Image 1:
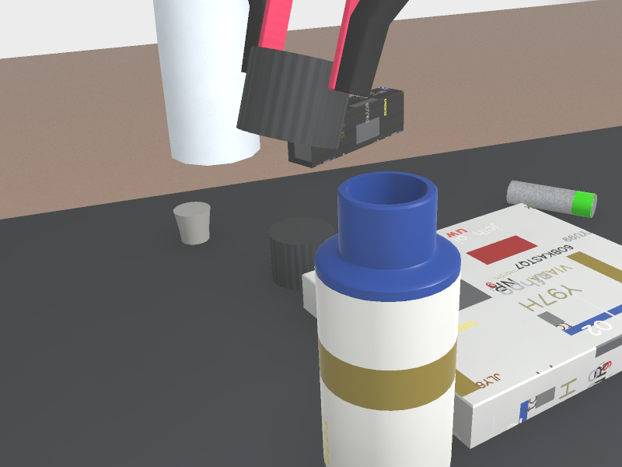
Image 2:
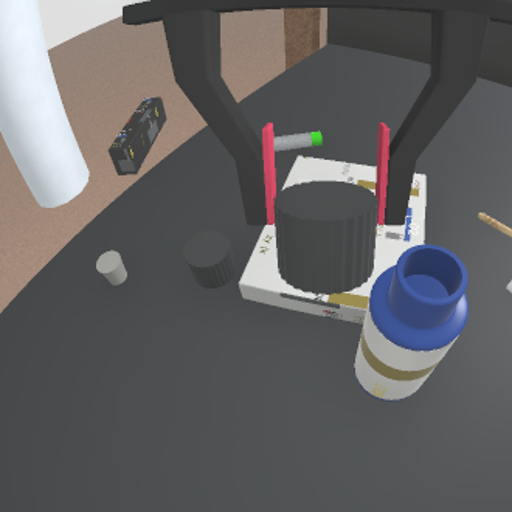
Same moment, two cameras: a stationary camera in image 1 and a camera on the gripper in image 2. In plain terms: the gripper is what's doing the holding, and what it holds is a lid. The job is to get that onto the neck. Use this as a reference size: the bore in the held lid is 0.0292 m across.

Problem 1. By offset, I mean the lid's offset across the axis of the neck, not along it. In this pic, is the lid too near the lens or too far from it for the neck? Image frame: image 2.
Too near
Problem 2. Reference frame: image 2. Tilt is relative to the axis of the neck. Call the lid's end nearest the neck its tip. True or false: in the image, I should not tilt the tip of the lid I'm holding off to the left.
False
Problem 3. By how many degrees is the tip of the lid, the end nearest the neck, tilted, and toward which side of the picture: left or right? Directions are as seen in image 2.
6.2° to the right
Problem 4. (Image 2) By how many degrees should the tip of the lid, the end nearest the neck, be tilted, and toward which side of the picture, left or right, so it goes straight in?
6.2° to the left
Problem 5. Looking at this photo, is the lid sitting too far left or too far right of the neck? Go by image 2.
It's sitting too far left.
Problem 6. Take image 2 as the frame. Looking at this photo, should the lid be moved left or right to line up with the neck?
It should be moved right.
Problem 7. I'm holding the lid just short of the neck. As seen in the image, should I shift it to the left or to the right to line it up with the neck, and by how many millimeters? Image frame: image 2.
To the right, 38.4 mm
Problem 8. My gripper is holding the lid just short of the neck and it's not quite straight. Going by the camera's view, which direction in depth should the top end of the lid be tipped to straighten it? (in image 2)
Toward the camera
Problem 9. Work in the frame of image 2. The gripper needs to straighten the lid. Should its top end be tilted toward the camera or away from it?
toward
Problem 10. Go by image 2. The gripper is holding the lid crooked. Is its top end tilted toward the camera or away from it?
away
